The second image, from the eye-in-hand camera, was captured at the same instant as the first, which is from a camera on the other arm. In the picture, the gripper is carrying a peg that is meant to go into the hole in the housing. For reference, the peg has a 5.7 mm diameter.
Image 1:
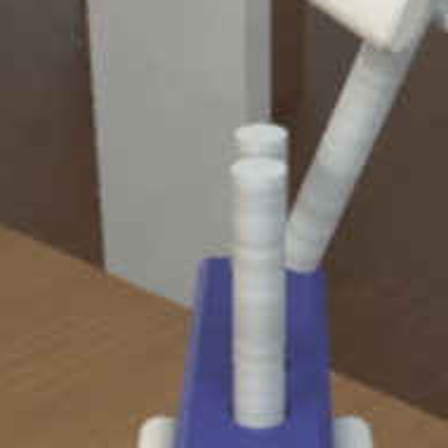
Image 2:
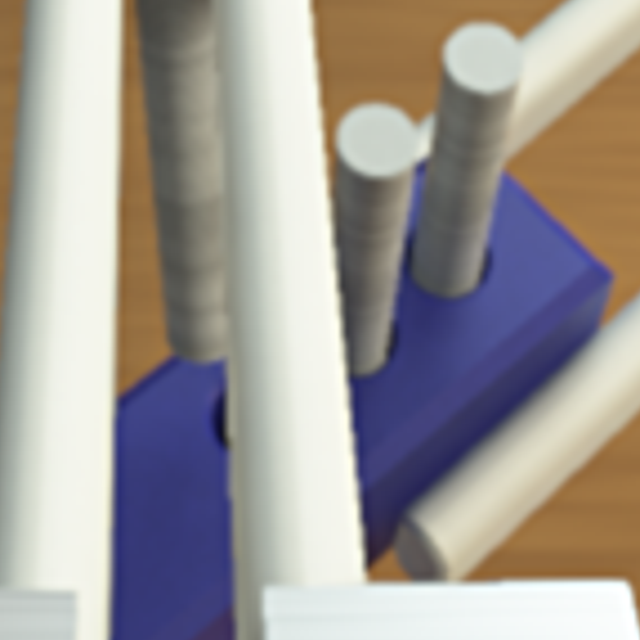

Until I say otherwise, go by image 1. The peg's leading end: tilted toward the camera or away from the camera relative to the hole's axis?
Away
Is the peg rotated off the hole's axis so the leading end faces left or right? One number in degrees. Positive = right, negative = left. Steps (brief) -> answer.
Leading end at (296, 257)
20 mm back along its center line: (353, 128)
If it were straight, that would be at (299, 106)
The difference has a component of 54.1 px right
At about 8.42 px/mm, that's 54.1 / 8.42 = 6.4 mm
Its rear end leans asin(6.4 / 20) = 19° that way, so its leading end points left
So: -19
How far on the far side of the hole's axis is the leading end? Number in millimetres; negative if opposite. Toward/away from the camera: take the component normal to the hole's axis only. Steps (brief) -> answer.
Image 1: leading end at (296, 257), hole at (262, 322)
Image 2: leading end at (203, 335), hole at (251, 416)
Let g be the gap along the axis, d the offset away from image 1's camera, and s the offset to the right in image 1
s ≈ 4.4 mm
In image 1 it looks 8.3 mm out along the axis: 0.88 g + 0.48 d - 0.01 s = 8.3
In image 2 it looks 5.5 mm out along the axis: 0.42 g - 0.65 d + 0.64 s = 5.5
Solving: g = 8.7 mm, d = 1.5 mm
So: 1.5
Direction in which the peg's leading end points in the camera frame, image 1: [-0.32, 0.72, 0.62]
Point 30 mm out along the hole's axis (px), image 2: (265, 225)
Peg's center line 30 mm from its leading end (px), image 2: (175, 8)
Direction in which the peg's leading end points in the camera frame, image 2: [0.07, 0.88, 0.47]
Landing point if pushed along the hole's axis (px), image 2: (201, 386)
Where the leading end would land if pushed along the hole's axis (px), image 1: (295, 317)
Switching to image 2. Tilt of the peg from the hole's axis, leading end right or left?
Right
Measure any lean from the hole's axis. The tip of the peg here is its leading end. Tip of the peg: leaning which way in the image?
Right
